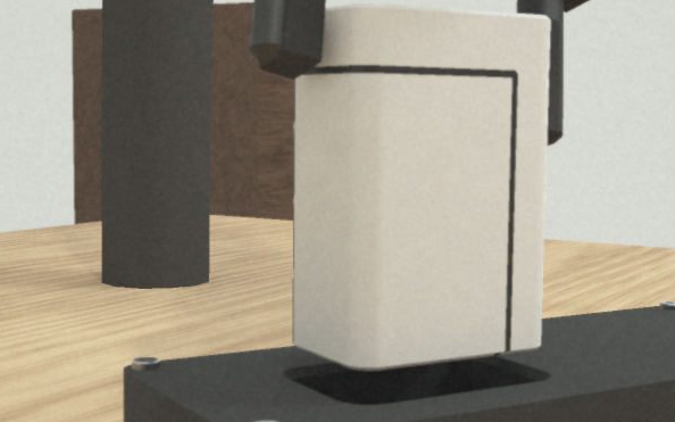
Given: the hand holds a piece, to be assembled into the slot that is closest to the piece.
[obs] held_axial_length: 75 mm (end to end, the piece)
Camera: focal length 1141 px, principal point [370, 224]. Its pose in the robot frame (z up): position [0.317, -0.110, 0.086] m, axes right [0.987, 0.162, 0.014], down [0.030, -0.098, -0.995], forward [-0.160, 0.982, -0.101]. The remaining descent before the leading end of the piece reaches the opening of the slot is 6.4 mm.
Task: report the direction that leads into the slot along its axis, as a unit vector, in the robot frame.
[0.00, 0.00, -1.00]
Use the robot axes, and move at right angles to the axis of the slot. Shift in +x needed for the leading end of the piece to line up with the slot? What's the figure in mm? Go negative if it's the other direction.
0.0
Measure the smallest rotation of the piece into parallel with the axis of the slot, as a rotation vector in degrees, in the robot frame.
[0, 0, 0]
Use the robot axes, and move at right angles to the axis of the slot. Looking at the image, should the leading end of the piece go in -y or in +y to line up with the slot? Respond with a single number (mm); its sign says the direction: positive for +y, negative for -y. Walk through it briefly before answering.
Move right ≈ 0.0 mm, along [0.99, 0.12, 0.00]
Move away from the camera ≈ 0.1 mm, along [-0.12, 0.99, 0.00]
y: 0.0 × 0.12 + 0.1 × 0.99 = 0.1 mm
Answer: +0.1
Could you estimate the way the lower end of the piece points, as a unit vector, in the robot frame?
[0.00, 0.00, -1.00]
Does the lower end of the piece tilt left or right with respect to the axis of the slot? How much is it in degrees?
0 degrees
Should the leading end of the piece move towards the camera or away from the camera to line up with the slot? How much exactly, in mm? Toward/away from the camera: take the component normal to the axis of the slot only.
away, 0.1 mm
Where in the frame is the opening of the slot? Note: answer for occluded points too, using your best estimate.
[416, 373]
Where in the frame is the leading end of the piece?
[416, 346]
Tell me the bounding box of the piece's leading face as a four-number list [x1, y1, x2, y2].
[288, 325, 545, 372]
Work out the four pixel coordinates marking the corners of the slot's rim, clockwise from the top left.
[280, 371], [463, 348], [553, 376], [357, 405]
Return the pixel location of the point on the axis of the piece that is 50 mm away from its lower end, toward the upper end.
[420, 127]
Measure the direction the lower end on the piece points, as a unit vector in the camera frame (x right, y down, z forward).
[-0.01, 0.99, 0.10]
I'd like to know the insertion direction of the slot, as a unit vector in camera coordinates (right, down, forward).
[-0.01, 0.99, 0.10]
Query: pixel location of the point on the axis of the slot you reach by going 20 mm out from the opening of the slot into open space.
[418, 287]
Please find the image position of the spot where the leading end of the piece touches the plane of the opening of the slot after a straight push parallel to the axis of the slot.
[416, 374]
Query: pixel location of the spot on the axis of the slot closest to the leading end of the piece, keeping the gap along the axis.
[417, 346]
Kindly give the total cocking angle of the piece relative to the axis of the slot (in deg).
0 degrees
